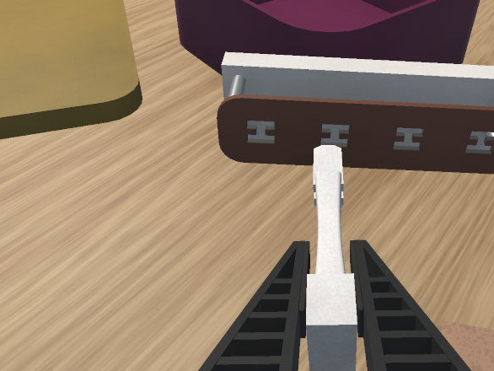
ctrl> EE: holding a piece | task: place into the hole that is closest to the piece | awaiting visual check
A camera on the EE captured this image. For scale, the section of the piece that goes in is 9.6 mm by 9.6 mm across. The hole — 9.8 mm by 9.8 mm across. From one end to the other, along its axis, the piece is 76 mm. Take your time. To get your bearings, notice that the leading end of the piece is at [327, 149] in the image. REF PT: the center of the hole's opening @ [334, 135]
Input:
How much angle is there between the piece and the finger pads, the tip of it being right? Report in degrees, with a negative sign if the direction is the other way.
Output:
0
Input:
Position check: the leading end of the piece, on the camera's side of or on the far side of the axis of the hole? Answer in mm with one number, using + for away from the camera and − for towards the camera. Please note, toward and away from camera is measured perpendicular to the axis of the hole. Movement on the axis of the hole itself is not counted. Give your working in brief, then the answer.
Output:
Tip at [327, 149], hole at [334, 135]
Gap along the axis ≈ 4.0 mm
Pushed straight in, it lands at [327, 142]
Its miss has a component of 6.7 px away from the camera
Scale that way ≈ 2.18 px/mm
Offset = 6.7 / 2.18 = 3.1 mm
So: 3.1
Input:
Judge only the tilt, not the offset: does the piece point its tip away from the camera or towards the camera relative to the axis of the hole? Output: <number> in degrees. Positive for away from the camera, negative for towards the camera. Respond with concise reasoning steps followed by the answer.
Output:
Tip at [327, 149]
50 mm back along its center line: [330, 263]
If it were straight, that would be at [330, 263]
The difference has a component of 0.0 px away from the camera
At about 2.27 px/mm, that's 0.0 / 2.27 = 0.0 mm
Its tail end leans asin(0.0 / 50) = 0° that way
So: 0
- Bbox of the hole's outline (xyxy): [320, 124, 349, 147]
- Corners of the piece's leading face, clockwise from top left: [321, 145], [333, 144], [333, 154], [321, 154]
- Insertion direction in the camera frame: [0.01, -0.62, 0.78]
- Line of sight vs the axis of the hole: 38 degrees
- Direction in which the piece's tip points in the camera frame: [0.01, -0.62, 0.78]
